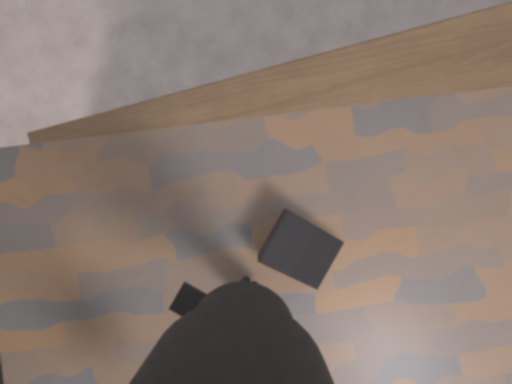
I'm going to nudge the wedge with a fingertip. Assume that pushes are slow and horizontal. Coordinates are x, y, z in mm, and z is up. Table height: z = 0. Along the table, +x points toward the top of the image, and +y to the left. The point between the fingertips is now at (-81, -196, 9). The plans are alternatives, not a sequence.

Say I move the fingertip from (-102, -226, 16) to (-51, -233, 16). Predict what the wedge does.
It slides along with almost no turn.

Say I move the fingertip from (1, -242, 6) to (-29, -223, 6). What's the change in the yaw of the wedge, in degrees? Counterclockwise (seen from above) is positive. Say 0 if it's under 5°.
28

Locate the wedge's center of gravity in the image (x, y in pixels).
(293, 245)

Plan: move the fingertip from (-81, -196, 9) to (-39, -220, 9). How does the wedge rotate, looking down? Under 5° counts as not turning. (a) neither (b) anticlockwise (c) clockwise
c

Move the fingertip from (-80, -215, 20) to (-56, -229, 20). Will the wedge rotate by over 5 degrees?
No

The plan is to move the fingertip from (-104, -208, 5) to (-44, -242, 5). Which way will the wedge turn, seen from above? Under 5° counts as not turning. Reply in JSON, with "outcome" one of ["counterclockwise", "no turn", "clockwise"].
{"outcome": "counterclockwise"}

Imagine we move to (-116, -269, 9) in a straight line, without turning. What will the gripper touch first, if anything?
Nothing

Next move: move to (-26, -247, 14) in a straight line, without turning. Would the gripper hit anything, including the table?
Yes.

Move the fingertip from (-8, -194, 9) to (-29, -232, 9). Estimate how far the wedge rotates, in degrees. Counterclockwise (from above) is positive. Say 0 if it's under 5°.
-10

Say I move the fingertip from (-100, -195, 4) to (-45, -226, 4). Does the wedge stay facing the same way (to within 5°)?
No
